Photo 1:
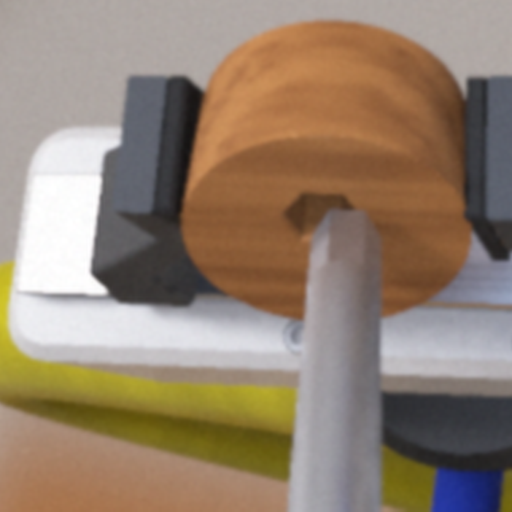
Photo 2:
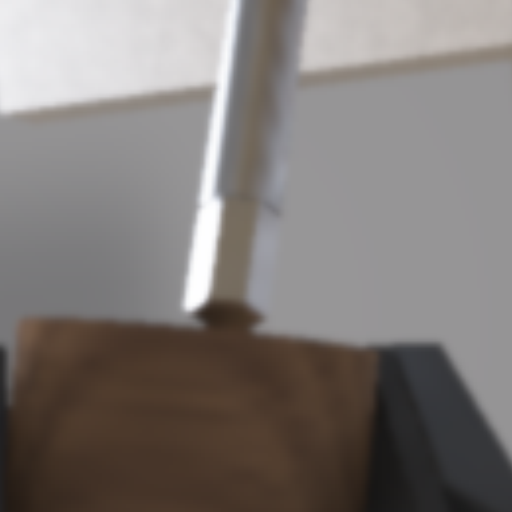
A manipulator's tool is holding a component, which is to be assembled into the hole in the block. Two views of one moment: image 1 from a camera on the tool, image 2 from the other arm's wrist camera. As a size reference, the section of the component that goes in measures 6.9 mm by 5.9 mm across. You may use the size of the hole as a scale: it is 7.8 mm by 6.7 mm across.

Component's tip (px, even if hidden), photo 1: (346, 234)
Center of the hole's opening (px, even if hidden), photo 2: (193, 338)
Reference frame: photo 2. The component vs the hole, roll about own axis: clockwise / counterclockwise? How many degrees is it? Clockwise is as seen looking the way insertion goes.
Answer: 0.0°
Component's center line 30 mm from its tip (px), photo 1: (337, 439)
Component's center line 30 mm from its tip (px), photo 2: (267, 24)
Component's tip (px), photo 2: (226, 319)
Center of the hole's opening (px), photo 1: (322, 218)
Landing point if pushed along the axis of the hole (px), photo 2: (224, 341)
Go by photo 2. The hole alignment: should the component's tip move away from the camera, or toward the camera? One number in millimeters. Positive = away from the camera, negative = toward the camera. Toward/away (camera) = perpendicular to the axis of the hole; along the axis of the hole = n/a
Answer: 0.3
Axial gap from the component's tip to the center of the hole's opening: 1.9 mm
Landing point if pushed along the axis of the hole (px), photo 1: (347, 219)
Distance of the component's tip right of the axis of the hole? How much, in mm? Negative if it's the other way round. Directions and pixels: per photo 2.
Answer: 2.6
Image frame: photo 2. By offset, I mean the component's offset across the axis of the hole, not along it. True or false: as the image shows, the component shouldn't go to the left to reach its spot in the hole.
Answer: False
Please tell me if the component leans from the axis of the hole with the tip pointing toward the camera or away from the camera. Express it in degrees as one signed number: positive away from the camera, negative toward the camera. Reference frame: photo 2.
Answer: -20.5
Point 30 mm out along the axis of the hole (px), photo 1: (299, 510)
